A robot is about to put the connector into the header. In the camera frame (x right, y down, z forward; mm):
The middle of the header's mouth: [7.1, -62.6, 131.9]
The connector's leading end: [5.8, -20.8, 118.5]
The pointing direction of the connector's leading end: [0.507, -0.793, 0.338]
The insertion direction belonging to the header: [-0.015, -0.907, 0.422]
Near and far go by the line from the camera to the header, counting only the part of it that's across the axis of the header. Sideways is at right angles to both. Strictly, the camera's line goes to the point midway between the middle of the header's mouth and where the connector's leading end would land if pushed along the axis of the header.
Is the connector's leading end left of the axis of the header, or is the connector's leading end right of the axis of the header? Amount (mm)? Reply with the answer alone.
left, 2.4 mm
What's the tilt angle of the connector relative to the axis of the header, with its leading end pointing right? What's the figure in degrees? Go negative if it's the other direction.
31
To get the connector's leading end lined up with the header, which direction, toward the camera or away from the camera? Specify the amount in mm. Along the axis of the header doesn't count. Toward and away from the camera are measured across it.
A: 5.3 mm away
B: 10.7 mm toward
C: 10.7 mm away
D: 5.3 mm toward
D
